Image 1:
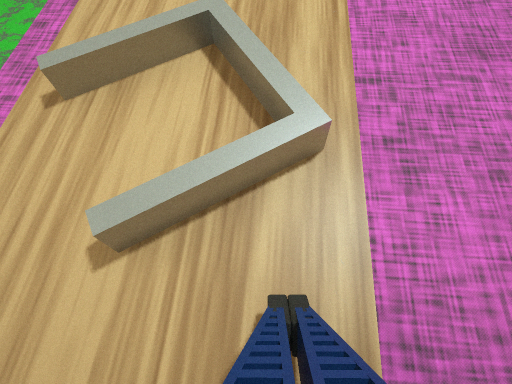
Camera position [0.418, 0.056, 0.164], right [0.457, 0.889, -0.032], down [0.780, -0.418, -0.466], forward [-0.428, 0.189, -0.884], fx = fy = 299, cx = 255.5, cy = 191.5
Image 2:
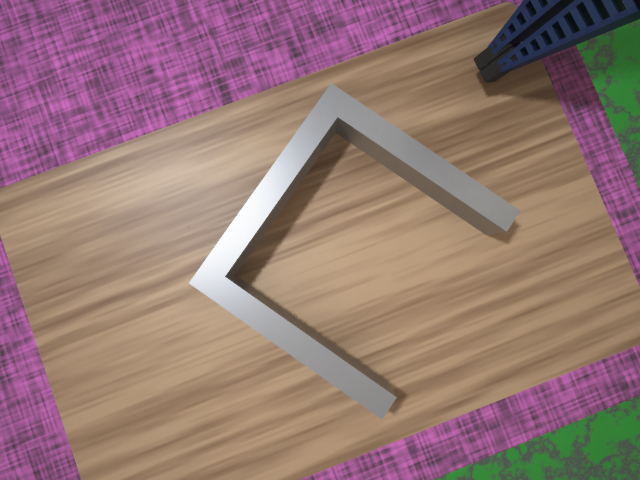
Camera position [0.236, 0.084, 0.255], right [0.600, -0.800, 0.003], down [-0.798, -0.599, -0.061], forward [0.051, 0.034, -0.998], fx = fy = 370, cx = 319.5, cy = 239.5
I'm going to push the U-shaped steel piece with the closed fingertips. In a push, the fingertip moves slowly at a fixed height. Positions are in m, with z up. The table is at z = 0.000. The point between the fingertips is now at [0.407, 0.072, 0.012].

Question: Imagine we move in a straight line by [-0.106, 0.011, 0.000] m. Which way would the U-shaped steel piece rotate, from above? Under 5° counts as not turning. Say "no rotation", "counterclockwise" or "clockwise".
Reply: no rotation

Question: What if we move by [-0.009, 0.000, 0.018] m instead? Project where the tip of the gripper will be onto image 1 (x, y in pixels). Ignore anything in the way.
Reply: [279, 286]

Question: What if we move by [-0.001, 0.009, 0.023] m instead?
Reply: [309, 289]

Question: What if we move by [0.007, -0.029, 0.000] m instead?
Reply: [237, 355]

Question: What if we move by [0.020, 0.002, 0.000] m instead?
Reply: [311, 348]

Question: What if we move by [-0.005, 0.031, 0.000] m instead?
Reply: [334, 269]

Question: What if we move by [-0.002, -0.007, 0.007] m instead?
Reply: [272, 311]

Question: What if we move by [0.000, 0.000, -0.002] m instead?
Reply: [286, 310]
